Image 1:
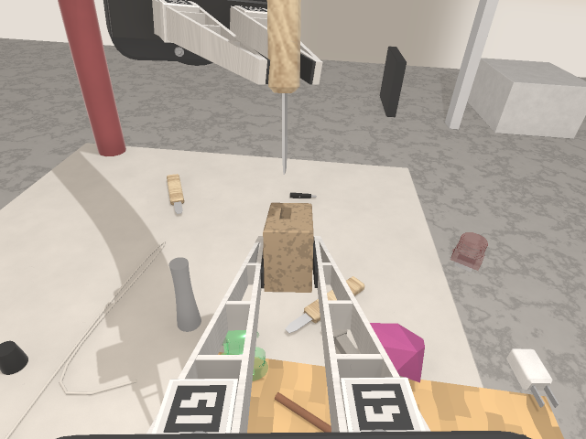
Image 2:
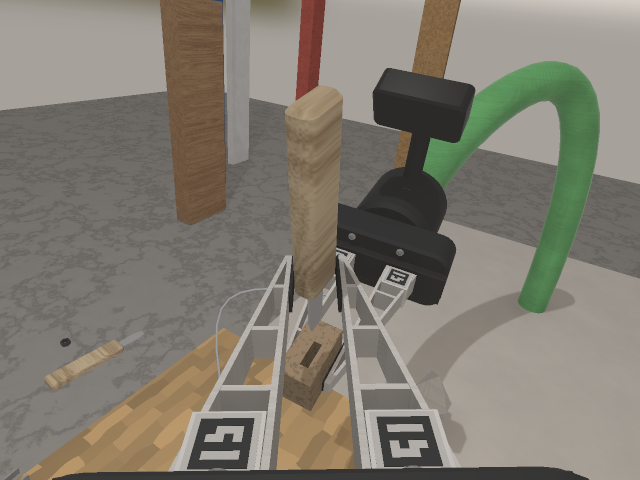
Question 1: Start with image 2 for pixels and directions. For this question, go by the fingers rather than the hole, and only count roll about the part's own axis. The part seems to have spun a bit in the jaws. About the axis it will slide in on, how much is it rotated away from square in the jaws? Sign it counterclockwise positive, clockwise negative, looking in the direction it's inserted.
-31°
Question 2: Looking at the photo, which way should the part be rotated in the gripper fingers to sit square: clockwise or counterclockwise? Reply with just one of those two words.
counterclockwise
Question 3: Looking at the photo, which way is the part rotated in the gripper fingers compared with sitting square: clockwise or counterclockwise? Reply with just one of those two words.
clockwise
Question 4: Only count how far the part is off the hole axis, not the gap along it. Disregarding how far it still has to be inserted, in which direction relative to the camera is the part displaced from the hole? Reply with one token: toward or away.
away
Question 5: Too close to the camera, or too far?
Too far.
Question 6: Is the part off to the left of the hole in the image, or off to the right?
It's off to the right.
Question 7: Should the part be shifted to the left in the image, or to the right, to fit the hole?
It should be shifted to the left.
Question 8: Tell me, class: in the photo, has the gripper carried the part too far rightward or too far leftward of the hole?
It has carried it too far rightward.
